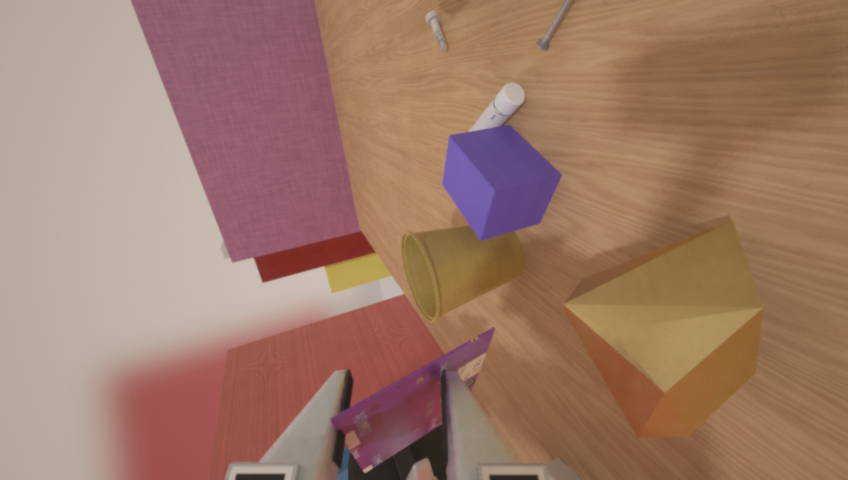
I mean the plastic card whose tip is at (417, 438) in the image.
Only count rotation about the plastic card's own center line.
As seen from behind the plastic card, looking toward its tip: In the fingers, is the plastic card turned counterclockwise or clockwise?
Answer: counterclockwise

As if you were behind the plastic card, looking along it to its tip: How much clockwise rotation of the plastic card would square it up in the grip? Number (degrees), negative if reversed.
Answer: 30

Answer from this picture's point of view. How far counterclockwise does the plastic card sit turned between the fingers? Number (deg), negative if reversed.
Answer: 30
